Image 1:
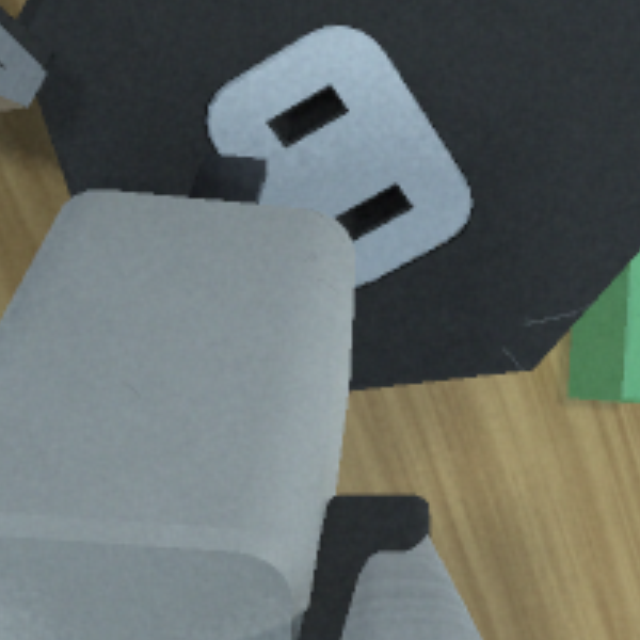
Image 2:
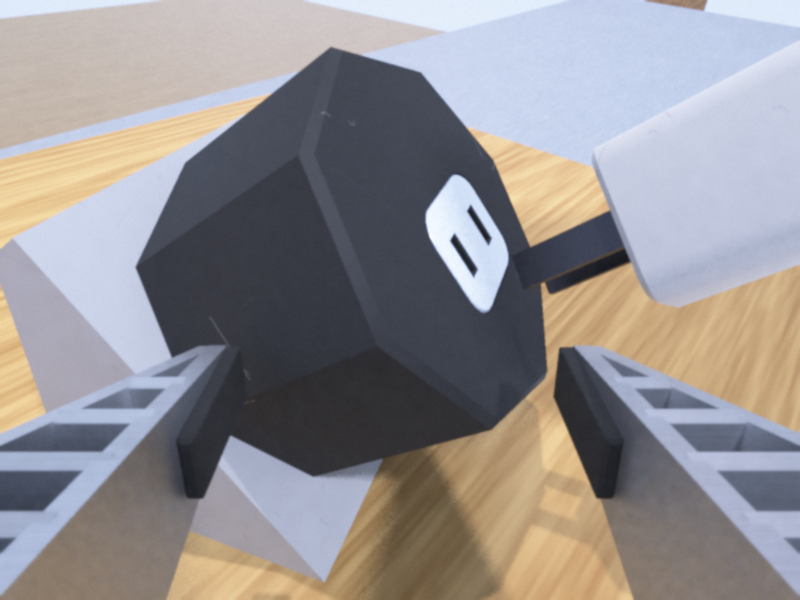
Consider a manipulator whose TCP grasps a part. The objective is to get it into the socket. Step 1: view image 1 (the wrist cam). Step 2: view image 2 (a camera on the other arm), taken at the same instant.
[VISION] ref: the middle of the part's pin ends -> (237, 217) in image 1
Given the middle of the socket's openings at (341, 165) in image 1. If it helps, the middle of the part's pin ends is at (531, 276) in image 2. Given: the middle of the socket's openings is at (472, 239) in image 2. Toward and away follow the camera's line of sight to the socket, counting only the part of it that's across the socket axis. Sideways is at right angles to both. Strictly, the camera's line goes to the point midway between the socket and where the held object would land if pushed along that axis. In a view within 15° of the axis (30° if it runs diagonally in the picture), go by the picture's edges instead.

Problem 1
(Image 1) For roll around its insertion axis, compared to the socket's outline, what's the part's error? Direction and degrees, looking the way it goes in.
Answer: Clockwise 36.6°
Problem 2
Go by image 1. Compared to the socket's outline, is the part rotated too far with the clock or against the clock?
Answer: with
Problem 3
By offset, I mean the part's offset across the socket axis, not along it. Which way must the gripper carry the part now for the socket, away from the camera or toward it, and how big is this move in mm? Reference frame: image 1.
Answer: Toward the camera, 6.4 mm.
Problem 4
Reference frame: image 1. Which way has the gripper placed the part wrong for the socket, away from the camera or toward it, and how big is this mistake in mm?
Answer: Away from the camera, 6.4 mm.
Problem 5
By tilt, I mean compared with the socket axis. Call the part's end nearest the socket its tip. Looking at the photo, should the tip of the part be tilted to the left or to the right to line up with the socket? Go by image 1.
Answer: To the right.
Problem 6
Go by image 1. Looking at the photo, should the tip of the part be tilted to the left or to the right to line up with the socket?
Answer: To the right.
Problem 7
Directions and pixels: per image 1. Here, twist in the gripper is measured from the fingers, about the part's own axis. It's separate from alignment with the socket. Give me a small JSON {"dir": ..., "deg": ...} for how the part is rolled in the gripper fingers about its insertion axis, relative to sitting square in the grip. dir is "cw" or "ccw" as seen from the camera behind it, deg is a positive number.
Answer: {"dir": "cw", "deg": 7.0}
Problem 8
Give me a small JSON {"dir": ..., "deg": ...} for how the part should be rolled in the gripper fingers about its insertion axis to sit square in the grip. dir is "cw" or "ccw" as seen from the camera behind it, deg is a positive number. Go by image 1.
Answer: {"dir": "ccw", "deg": 7.0}
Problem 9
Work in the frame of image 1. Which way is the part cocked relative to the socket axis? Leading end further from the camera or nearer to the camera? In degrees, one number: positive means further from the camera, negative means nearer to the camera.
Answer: -0.6
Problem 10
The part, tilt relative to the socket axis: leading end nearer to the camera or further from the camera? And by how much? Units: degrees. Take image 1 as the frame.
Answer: Nearer, 0.6 degrees
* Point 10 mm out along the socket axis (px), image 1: (331, 204)
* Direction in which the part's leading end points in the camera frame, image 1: [-0.04, -0.59, 0.81]
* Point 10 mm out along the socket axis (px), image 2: (519, 217)
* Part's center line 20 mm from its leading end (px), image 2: (638, 230)
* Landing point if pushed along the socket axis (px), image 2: (497, 290)
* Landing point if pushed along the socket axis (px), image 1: (248, 189)
